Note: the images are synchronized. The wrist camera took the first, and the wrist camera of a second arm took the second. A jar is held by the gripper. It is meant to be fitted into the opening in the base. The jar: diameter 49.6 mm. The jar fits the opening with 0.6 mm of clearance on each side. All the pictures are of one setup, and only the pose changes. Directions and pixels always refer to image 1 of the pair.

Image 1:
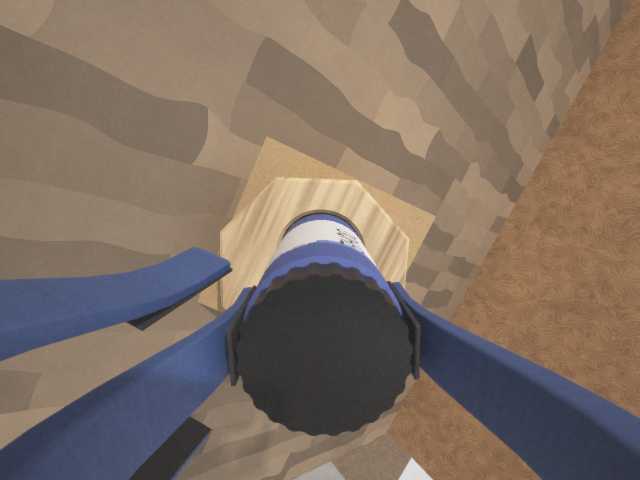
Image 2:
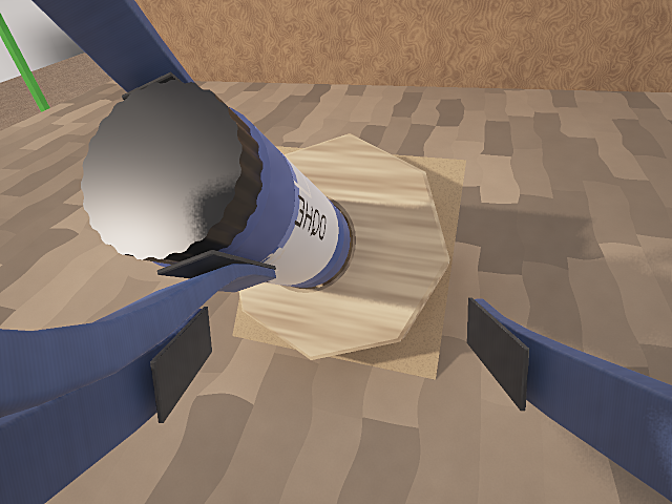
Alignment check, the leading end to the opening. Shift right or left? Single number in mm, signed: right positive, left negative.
0.0
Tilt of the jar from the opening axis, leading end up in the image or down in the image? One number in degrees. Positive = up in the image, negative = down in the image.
0
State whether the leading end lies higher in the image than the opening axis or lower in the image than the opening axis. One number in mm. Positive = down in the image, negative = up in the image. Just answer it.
0.0
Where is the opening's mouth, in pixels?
(320, 254)
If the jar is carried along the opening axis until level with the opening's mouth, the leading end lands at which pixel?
(320, 254)
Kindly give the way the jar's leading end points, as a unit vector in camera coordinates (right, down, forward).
[-0.01, -0.19, 0.98]

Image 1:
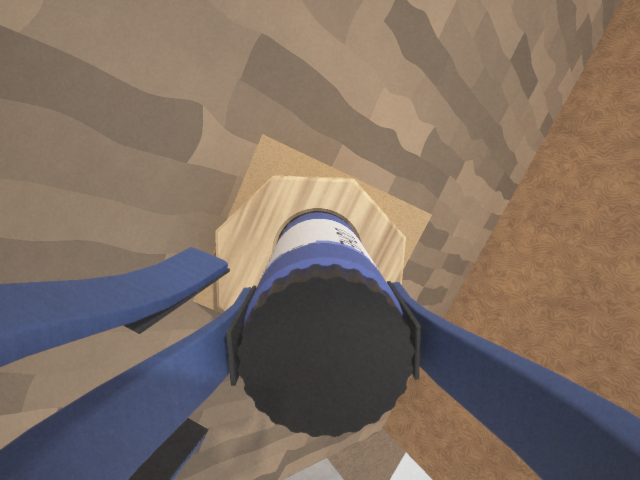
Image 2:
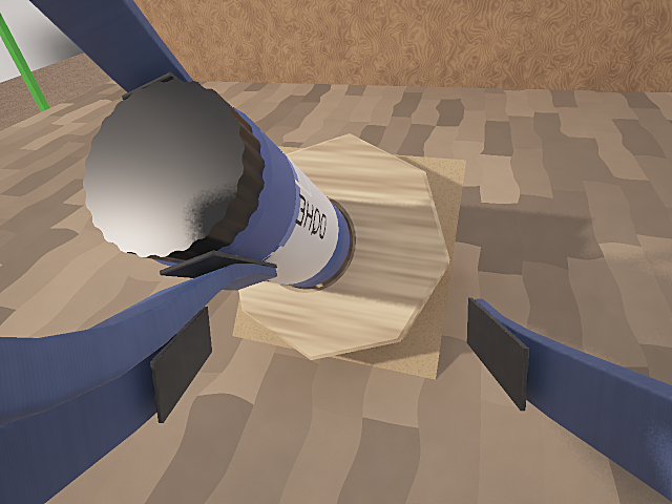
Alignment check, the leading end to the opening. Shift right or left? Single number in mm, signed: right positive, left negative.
-0.5
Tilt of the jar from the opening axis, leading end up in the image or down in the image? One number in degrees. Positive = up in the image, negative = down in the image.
0
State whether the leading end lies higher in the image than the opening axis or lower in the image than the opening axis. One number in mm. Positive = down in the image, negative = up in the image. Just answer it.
-0.2
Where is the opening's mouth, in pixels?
(317, 253)
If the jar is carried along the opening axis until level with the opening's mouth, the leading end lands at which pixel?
(318, 252)
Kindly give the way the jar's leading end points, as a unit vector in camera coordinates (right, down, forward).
[-0.02, -0.20, 0.98]

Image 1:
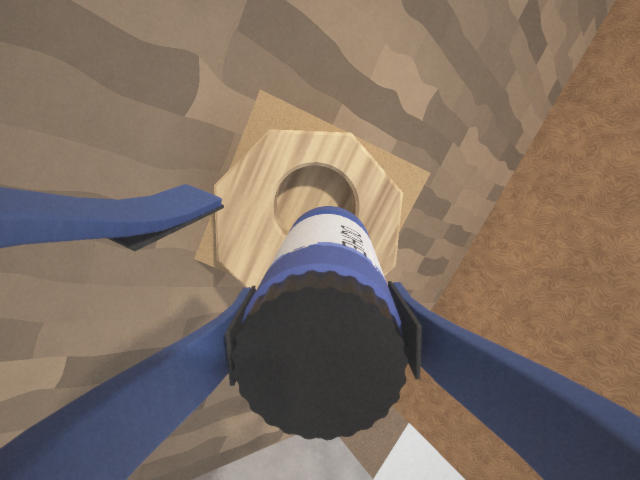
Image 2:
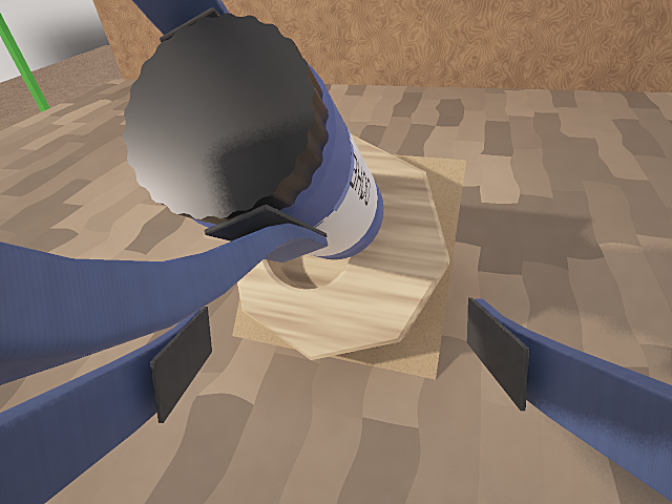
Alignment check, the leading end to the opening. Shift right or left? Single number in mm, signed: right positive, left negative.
-8.1
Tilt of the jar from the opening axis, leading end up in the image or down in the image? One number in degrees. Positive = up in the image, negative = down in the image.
0
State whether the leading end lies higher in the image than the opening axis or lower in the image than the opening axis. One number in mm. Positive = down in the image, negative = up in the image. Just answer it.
21.7
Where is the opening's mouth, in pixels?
(314, 207)
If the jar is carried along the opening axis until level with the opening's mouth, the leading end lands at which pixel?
(327, 242)
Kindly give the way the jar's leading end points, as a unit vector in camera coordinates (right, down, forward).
[0.04, -0.26, 0.97]

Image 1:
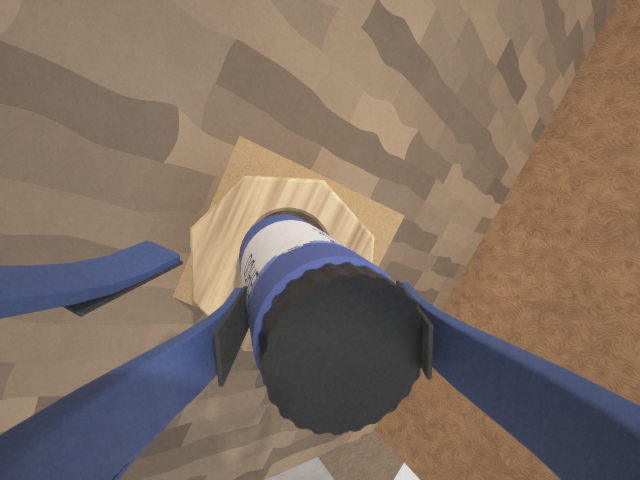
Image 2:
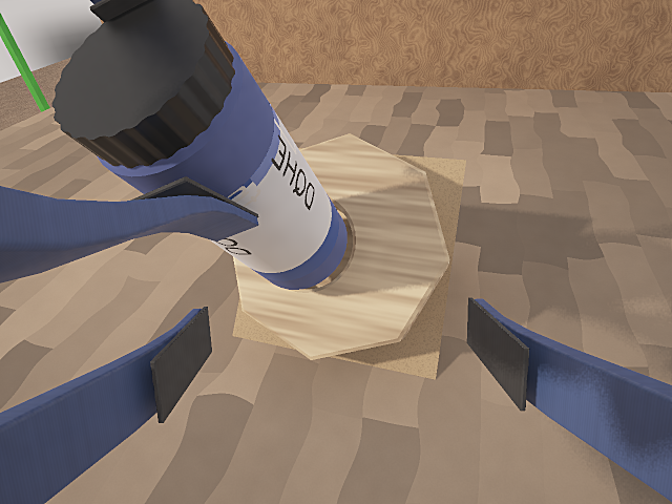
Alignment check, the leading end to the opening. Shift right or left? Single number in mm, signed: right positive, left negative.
3.2
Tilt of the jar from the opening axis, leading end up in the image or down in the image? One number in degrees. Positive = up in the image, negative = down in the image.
0
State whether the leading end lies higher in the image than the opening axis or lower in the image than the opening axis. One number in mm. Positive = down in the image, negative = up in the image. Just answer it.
0.2
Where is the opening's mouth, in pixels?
(288, 251)
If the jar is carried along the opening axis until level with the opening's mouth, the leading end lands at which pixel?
(283, 251)
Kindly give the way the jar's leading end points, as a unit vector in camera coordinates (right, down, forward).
[-0.26, -0.19, 0.95]

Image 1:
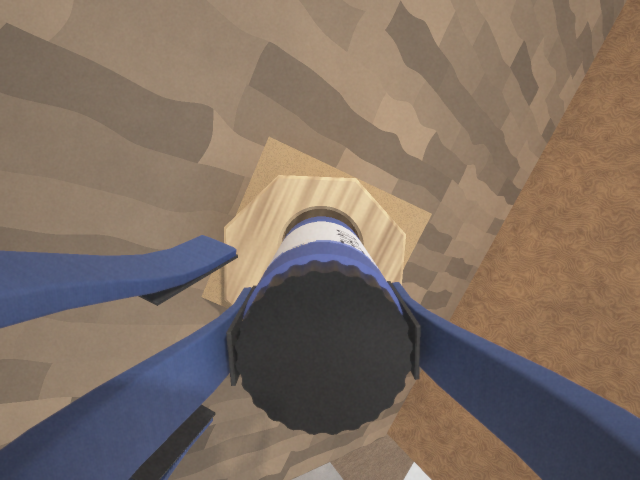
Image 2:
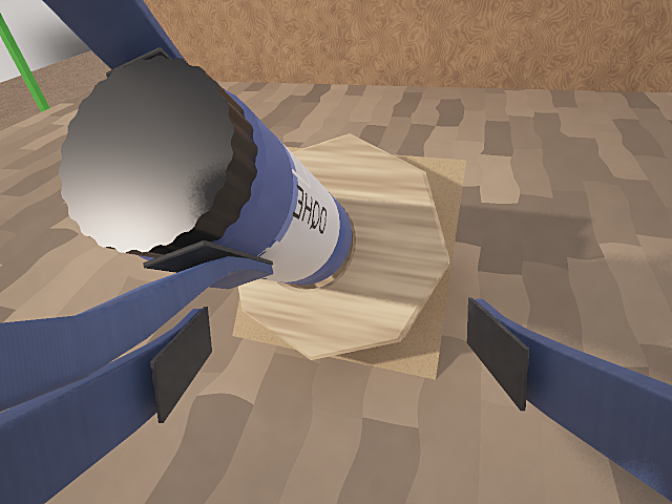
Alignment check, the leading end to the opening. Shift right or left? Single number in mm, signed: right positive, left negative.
-0.2
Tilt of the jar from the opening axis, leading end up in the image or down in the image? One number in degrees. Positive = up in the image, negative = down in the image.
0
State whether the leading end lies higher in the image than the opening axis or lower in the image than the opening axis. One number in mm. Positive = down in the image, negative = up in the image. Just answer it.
2.9
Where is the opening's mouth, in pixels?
(320, 249)
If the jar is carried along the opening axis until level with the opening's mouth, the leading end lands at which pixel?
(321, 253)
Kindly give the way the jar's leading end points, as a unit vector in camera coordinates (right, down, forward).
[0.00, -0.17, 0.98]
